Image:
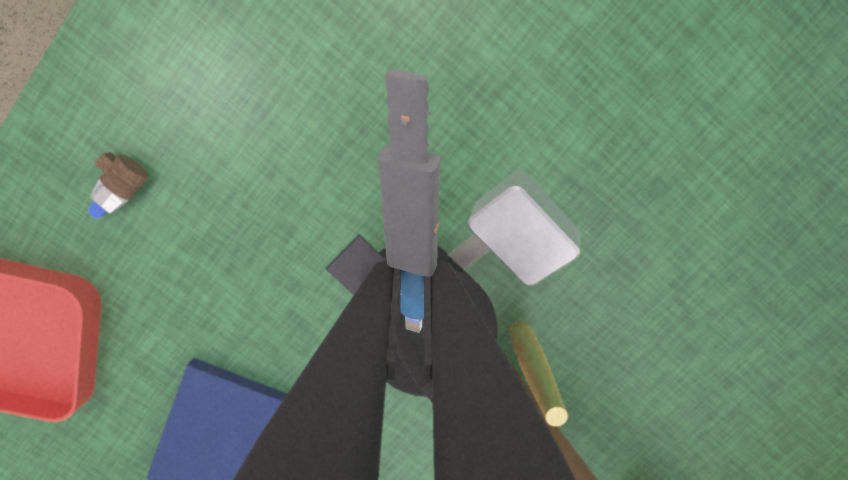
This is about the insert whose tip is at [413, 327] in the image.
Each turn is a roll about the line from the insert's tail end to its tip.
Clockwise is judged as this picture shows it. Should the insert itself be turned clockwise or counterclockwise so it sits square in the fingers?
Counterclockwise

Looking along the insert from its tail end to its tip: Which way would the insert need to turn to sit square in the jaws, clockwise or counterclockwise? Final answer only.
Counterclockwise

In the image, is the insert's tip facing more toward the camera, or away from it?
Away
